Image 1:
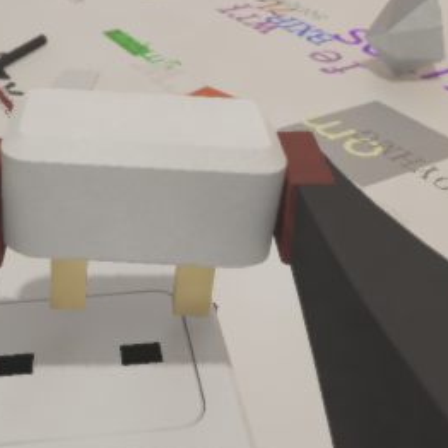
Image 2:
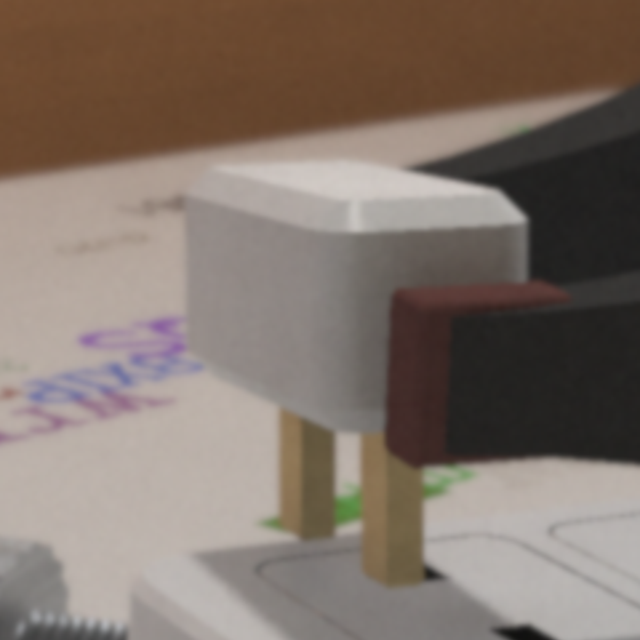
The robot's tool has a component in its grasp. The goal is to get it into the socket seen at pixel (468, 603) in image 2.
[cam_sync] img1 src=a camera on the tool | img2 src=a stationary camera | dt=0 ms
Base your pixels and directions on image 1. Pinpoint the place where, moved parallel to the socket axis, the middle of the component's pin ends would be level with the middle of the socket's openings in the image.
(129, 319)
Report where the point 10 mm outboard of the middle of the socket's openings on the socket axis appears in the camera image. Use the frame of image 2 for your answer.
(473, 507)
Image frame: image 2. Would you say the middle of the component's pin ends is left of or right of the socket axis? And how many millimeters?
12.4 mm left
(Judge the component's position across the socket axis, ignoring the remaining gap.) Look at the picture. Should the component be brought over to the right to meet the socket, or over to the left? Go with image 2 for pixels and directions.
right
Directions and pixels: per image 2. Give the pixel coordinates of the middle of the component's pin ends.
(348, 557)
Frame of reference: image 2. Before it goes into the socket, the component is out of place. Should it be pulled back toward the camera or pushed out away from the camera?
Pulled back
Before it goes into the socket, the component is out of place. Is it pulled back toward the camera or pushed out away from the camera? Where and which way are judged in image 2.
Pushed out
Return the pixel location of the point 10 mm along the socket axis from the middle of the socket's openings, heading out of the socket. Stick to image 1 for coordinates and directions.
(73, 315)
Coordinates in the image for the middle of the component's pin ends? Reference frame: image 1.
(129, 307)
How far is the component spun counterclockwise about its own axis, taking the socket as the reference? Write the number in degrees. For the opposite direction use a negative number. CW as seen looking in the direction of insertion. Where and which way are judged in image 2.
-6
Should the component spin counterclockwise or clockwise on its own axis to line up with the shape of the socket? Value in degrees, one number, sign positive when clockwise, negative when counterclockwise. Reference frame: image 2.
-6
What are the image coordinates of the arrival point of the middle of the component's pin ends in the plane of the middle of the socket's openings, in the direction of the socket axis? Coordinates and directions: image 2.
(347, 583)
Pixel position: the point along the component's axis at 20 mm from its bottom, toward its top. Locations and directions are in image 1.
(136, 215)
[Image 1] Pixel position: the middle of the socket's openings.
(77, 359)
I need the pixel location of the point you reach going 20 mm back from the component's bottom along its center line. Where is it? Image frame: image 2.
(347, 363)
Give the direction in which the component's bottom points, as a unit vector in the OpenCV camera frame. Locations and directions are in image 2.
[0.01, 0.99, 0.16]
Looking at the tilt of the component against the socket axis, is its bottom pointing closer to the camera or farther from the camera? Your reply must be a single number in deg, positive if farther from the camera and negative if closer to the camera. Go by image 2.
-4
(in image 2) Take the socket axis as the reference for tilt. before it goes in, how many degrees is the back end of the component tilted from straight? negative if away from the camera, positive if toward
-4°
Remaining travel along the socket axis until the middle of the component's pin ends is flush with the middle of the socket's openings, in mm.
2.9 mm
